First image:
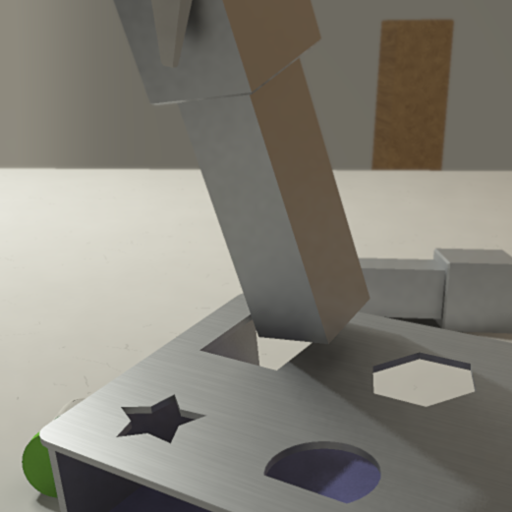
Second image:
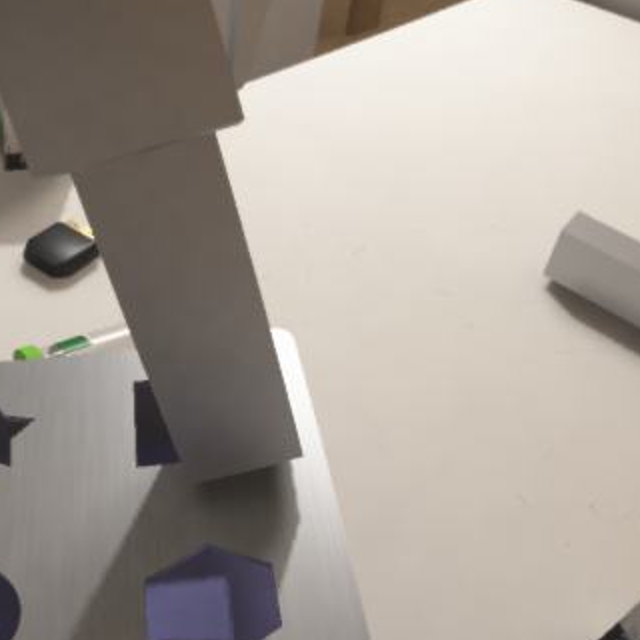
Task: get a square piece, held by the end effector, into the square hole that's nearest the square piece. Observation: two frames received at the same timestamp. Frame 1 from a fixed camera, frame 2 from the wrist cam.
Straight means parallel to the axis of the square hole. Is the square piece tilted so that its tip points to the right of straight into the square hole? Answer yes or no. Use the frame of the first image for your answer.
yes
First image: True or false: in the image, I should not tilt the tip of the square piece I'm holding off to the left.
False
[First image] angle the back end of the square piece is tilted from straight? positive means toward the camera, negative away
+2°
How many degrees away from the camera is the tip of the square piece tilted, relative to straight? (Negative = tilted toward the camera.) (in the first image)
2°
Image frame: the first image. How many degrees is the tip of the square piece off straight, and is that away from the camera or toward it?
2°, away from the camera
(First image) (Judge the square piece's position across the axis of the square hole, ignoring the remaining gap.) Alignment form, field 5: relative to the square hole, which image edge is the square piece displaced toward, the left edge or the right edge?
Right edge
